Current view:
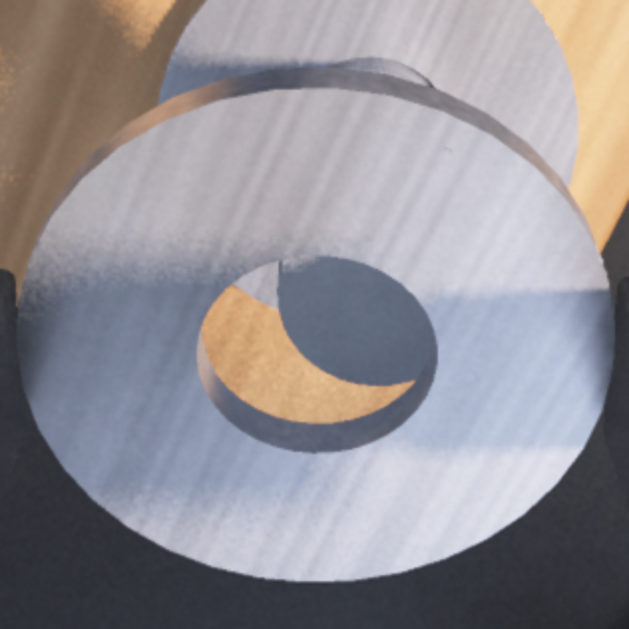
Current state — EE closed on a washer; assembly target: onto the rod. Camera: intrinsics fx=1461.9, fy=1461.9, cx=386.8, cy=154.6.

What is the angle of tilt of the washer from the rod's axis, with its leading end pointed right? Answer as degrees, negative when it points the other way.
1
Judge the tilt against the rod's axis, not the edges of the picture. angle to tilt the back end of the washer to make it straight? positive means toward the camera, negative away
+7°
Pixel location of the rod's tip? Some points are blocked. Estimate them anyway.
[380, 295]
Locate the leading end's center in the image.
[318, 329]
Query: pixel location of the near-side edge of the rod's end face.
[378, 199]
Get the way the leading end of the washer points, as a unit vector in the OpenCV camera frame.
[-0.03, -0.47, 0.88]
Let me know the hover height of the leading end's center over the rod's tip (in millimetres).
7
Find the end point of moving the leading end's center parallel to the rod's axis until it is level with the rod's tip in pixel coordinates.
[319, 294]
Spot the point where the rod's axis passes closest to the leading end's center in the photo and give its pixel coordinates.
[383, 330]
